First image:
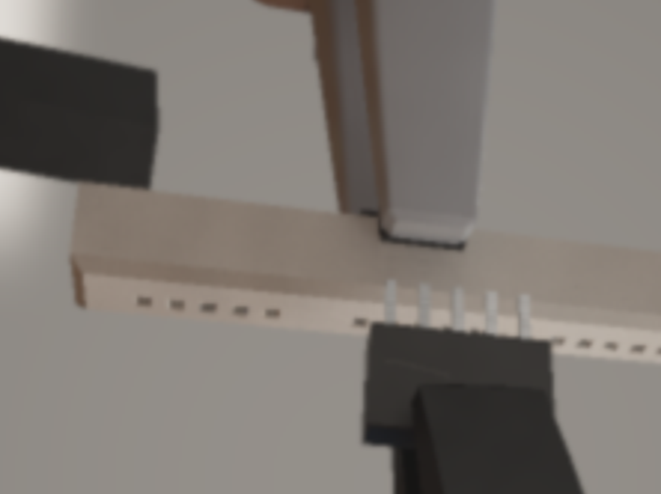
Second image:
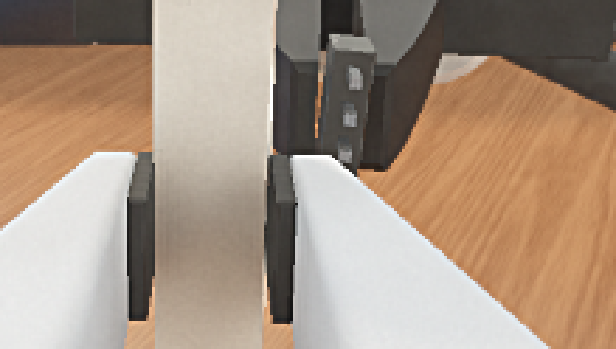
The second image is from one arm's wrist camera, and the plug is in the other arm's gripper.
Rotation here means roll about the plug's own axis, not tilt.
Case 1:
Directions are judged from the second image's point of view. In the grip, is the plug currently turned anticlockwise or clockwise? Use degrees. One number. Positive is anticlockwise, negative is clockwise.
-4
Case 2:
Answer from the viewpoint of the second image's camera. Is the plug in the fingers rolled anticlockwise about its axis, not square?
no
